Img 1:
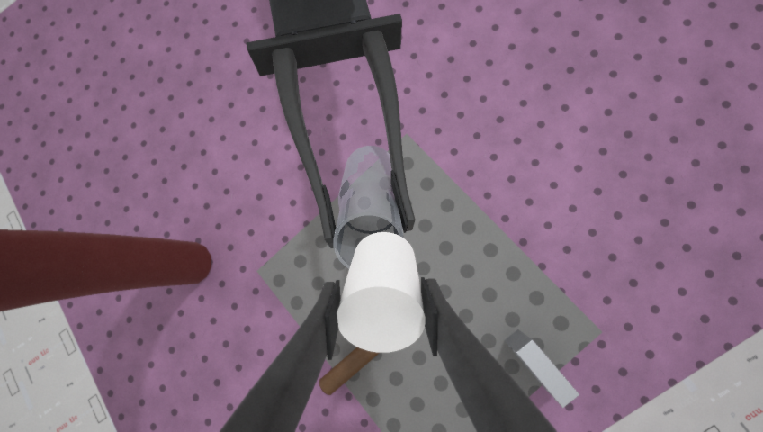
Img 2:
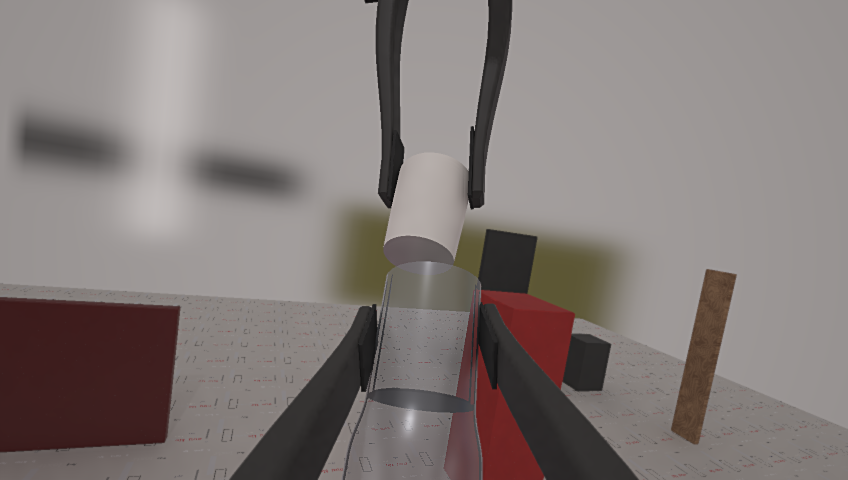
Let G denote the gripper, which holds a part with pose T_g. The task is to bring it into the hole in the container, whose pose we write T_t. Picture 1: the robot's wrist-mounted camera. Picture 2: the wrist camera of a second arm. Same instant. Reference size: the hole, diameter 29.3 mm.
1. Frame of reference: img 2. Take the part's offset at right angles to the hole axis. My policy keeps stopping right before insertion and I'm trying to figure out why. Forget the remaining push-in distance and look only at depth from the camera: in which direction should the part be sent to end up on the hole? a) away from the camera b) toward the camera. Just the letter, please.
b
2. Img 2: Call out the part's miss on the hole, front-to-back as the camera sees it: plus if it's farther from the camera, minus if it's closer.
+2 mm
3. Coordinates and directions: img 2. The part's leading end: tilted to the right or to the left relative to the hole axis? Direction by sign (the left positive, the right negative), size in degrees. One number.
4
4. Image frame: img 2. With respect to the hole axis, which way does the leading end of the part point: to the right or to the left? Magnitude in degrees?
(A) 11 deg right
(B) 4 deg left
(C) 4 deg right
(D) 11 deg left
B
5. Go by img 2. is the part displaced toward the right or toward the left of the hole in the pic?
toward the left
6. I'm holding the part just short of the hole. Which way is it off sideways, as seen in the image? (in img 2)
Left.
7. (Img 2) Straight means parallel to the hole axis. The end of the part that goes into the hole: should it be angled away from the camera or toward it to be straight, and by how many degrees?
Away from the camera, 3°
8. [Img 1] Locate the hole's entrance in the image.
(368, 244)
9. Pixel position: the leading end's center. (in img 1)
(384, 258)
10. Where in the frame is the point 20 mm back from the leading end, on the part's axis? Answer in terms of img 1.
(382, 287)
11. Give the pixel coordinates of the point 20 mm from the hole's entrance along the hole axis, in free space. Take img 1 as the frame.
(368, 268)
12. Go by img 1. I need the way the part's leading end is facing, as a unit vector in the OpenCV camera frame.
[0.04, -0.49, 0.87]
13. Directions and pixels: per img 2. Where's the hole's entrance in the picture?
(433, 284)
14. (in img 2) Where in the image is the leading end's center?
(418, 256)
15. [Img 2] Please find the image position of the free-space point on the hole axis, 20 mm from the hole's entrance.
(438, 235)
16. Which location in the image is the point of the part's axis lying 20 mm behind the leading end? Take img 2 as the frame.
(427, 213)
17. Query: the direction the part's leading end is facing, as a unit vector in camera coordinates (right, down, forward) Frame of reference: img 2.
[-0.18, 0.83, -0.53]
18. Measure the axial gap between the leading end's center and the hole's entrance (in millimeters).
11
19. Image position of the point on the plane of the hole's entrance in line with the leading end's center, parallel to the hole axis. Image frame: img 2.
(414, 284)
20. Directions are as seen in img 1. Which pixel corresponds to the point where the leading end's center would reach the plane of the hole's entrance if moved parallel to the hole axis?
(383, 245)
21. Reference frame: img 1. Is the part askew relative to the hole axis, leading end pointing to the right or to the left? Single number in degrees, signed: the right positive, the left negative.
3
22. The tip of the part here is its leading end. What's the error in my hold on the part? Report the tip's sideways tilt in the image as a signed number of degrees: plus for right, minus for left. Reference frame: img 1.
3°
